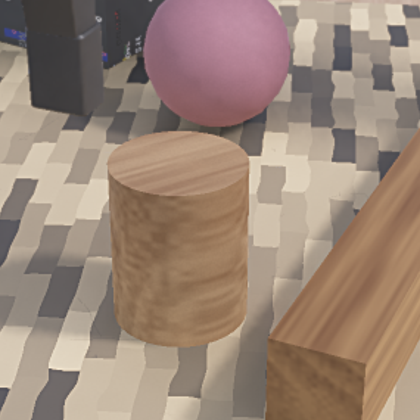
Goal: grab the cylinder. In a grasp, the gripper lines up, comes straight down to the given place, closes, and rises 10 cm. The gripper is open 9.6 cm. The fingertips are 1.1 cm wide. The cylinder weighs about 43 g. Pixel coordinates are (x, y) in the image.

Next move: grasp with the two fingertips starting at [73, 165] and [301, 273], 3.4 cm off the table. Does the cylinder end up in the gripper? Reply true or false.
true
